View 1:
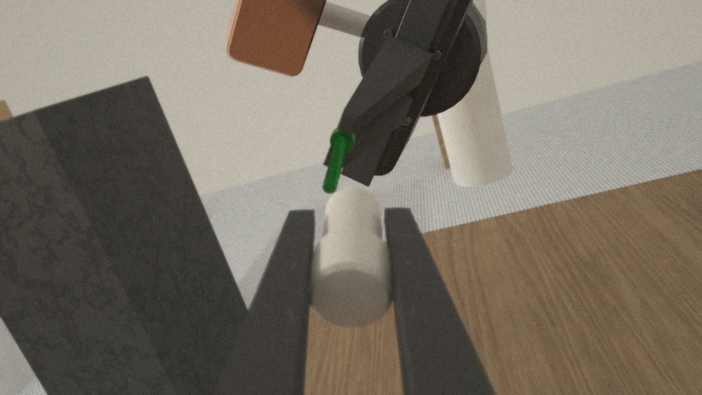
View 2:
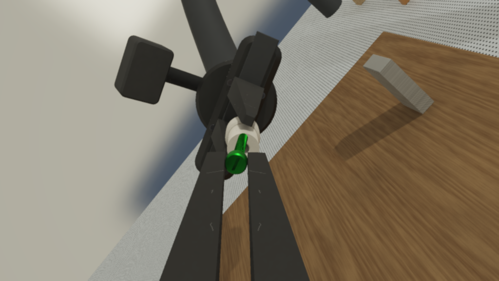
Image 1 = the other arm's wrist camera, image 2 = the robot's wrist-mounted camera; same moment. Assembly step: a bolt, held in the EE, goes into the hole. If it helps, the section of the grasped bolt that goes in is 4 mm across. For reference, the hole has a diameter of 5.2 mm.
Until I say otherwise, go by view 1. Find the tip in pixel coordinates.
[329, 188]
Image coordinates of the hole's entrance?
[353, 211]
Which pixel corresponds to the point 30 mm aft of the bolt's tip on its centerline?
[343, 137]
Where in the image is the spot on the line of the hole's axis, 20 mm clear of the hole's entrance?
[354, 176]
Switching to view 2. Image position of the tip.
[243, 137]
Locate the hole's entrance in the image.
[243, 149]
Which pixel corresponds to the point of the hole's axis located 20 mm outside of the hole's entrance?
[243, 163]
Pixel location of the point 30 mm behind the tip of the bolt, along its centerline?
[235, 163]
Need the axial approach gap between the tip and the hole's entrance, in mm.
7.7 mm
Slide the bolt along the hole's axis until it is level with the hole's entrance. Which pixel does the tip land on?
[243, 133]
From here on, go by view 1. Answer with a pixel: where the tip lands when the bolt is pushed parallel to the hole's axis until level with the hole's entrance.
[327, 202]
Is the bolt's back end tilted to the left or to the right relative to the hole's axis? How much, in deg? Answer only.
right, 5°
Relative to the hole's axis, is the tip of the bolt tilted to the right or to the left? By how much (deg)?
left, 5°
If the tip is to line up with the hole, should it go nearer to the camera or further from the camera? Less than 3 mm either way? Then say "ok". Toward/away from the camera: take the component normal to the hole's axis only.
ok
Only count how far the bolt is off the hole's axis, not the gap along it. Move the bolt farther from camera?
Yes
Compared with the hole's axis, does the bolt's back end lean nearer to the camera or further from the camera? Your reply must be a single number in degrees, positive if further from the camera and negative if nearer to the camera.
-4
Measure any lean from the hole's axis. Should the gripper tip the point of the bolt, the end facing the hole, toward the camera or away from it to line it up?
Toward the camera
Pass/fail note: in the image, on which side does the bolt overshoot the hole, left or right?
Left
